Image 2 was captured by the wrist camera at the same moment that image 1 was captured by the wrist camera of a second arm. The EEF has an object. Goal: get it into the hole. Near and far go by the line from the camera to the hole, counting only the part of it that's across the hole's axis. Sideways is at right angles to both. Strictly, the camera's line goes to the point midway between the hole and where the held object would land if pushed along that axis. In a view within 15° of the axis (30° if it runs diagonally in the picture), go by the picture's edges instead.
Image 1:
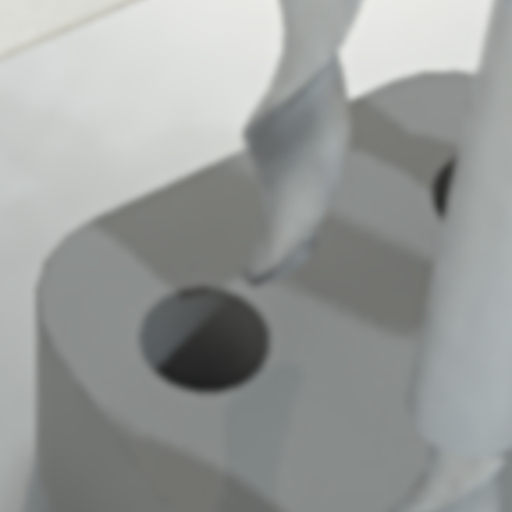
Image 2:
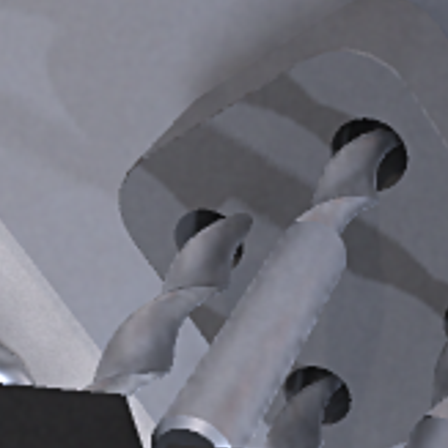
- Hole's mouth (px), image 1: (204, 339)
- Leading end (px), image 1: (281, 255)
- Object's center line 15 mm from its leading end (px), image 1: (295, 136)
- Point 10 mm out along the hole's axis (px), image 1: (211, 266)
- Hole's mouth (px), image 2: (208, 242)
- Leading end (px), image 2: (232, 232)
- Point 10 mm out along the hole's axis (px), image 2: (184, 274)
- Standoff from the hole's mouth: 5 mm
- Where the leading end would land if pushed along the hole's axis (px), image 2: (244, 215)
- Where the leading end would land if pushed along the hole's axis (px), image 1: (276, 293)
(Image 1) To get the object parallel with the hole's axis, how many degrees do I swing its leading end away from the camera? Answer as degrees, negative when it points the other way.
0
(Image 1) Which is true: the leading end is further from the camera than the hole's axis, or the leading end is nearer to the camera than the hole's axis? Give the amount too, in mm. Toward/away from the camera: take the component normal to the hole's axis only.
5 mm further
